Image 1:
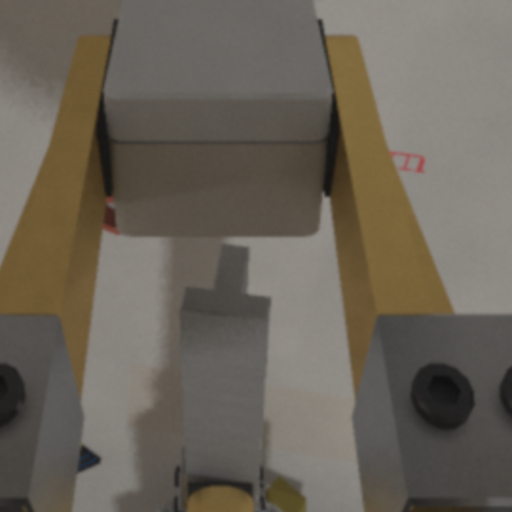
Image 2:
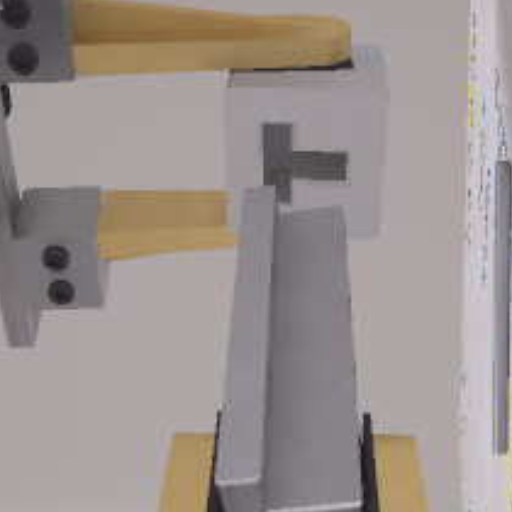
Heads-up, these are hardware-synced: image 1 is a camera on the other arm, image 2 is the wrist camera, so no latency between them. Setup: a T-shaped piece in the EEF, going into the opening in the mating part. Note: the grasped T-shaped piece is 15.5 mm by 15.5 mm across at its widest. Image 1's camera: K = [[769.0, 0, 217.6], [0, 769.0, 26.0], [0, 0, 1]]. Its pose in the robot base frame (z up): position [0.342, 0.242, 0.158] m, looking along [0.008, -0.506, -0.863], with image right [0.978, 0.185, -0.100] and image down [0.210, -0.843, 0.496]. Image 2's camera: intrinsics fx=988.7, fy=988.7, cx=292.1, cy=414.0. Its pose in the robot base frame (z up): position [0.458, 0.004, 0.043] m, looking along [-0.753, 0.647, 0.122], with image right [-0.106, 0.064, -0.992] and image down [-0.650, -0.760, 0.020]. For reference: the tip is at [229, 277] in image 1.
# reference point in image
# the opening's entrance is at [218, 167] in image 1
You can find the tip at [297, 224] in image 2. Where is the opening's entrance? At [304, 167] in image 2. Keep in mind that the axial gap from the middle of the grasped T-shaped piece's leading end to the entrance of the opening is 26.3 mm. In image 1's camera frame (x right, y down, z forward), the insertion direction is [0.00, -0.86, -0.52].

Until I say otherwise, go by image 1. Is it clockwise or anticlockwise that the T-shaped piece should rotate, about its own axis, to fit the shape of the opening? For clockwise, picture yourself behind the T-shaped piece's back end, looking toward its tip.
Clockwise
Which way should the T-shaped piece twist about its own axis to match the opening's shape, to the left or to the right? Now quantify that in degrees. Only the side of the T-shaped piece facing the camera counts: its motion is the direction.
Right, 8°
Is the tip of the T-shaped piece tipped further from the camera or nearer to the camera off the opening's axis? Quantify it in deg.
Nearer, 3°
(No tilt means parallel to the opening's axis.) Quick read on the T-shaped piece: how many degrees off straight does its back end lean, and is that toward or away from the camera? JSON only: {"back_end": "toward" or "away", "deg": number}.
{"back_end": "away", "deg": 3}
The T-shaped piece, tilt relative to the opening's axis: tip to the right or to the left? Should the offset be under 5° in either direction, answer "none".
none
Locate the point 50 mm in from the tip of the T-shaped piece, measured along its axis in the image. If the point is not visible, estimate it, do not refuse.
[227, 426]
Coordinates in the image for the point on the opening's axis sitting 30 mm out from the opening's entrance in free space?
[218, 292]
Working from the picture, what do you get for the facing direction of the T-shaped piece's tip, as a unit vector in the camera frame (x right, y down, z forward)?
[0.00, -0.83, -0.56]
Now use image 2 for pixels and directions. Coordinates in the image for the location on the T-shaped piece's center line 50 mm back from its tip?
[296, 413]
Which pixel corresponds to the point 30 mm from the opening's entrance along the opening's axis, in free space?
[294, 246]
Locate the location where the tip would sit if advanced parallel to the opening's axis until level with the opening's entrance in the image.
[306, 157]
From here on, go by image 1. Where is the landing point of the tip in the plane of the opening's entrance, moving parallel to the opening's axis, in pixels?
[231, 165]
